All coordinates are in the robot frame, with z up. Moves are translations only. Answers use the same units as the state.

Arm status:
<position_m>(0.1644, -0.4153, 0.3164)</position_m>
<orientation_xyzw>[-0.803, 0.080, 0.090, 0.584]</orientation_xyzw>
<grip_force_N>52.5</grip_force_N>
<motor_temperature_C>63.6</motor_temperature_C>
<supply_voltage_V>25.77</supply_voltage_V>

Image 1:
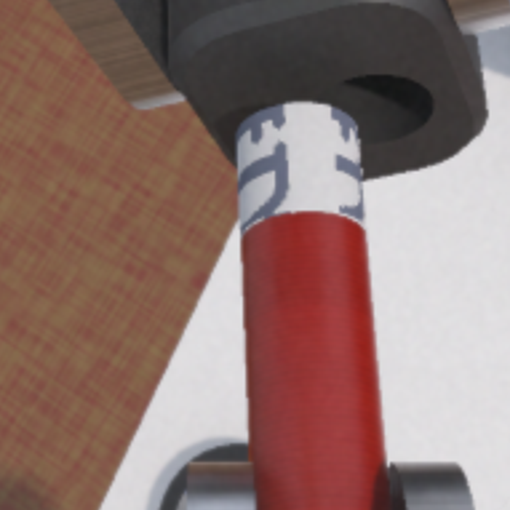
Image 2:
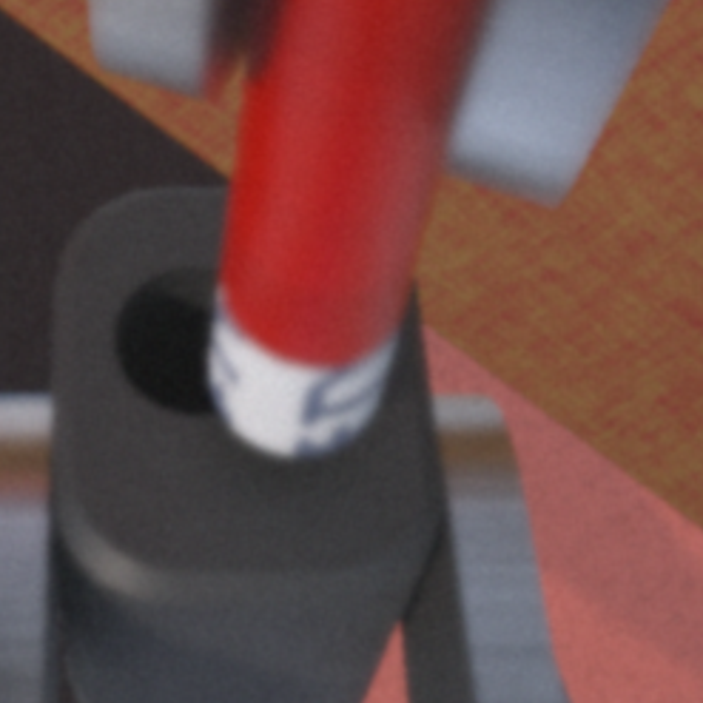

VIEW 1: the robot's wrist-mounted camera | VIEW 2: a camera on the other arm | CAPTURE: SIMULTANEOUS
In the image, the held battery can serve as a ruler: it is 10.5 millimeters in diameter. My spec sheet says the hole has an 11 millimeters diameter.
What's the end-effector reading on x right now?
0.1644 m
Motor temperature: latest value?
63.6 C
